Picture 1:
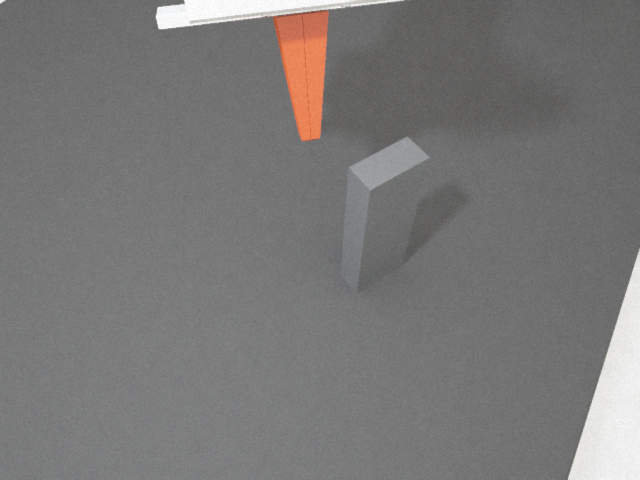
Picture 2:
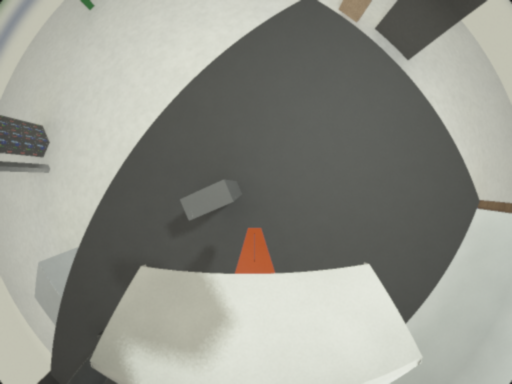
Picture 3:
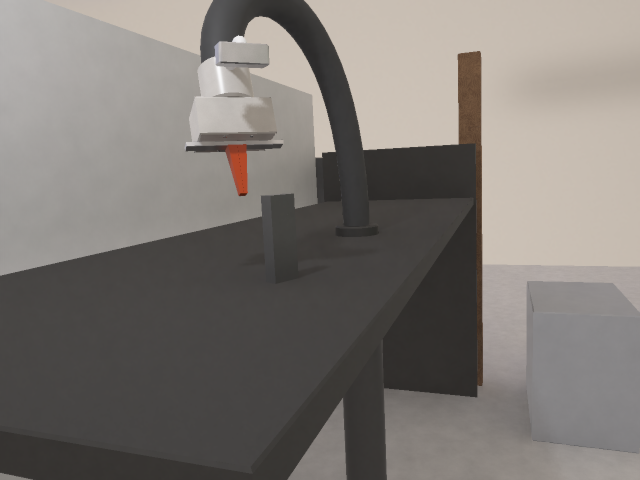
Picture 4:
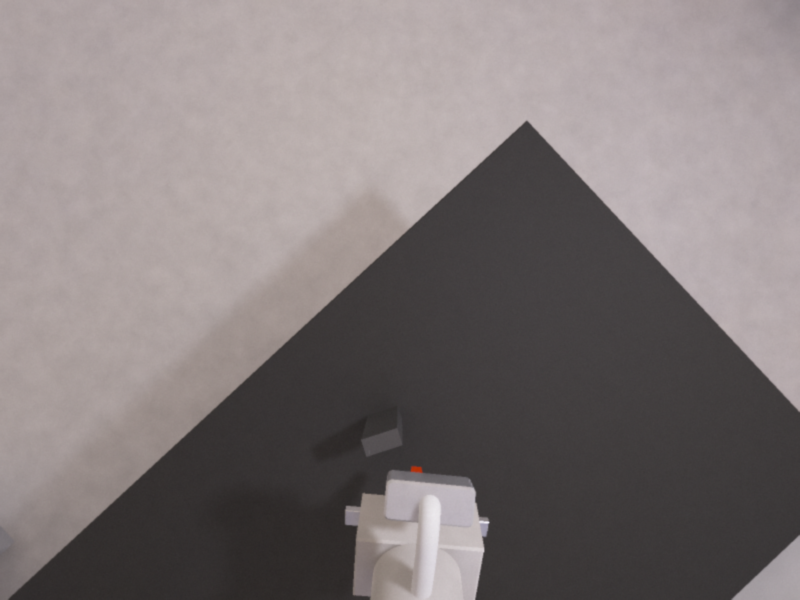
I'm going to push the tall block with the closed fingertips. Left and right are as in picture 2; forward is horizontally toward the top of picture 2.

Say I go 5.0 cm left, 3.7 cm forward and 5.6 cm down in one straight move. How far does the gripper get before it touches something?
About 3.6 cm
